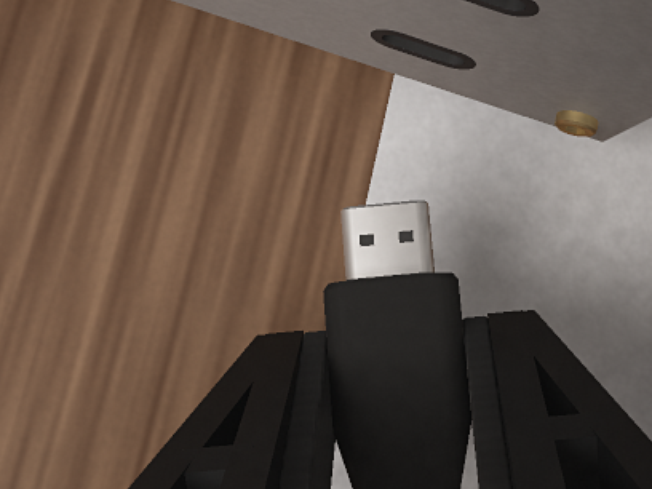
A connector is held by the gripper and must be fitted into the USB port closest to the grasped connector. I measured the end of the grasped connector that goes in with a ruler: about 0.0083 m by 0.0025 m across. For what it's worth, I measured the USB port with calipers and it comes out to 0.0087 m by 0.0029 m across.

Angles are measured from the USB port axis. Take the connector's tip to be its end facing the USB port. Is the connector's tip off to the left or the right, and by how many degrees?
The left, 20°

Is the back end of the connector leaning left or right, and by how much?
Right, 20°

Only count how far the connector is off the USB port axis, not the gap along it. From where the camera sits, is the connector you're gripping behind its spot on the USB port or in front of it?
In front

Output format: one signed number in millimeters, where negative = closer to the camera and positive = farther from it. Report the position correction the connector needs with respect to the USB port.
1.8

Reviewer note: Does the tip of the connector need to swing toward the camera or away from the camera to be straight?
The tip needs to swing 3° away from the camera.

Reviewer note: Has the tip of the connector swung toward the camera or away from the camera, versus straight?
The tip has swung 3° toward the camera.
